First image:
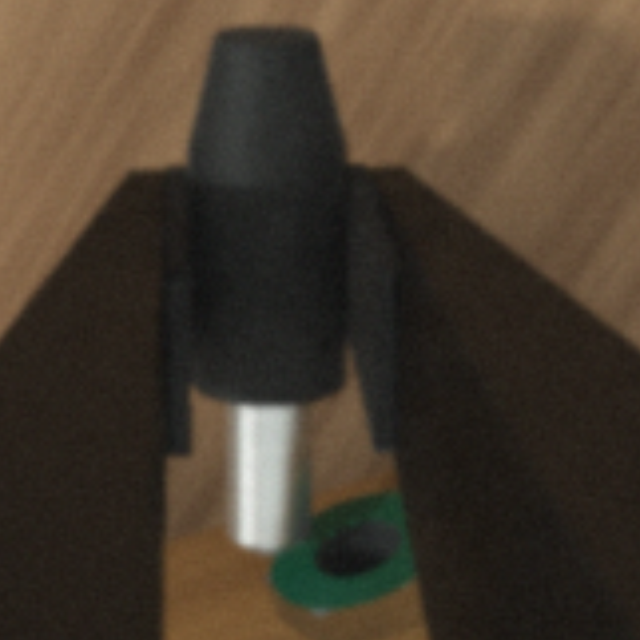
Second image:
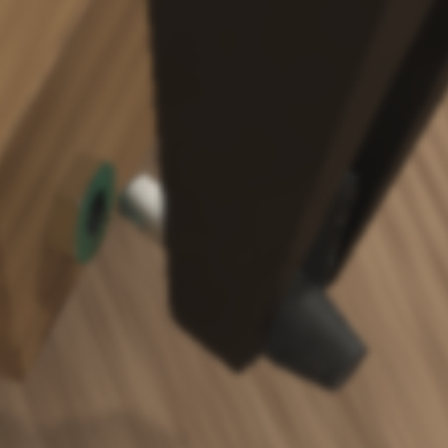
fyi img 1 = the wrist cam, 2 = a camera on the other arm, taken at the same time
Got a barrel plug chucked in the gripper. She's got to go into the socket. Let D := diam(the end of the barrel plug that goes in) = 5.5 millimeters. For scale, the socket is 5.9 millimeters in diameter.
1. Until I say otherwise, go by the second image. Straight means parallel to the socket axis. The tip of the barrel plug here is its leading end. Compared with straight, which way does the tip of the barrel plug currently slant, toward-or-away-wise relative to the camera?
Away from the camera

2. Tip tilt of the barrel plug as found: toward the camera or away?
As found, the tip is tilted 3.8° away from the camera.

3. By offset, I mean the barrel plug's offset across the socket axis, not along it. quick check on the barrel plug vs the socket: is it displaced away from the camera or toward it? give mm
away from the camera, 4 mm

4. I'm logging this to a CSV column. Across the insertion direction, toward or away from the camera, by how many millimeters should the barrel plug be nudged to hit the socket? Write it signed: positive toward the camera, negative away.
4

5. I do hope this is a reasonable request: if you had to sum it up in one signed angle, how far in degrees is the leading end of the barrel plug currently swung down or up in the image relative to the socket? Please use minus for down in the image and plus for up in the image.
+20.7°

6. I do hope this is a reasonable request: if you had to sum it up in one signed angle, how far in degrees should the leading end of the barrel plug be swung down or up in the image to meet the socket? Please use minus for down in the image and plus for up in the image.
-20.7°

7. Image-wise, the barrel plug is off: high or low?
High
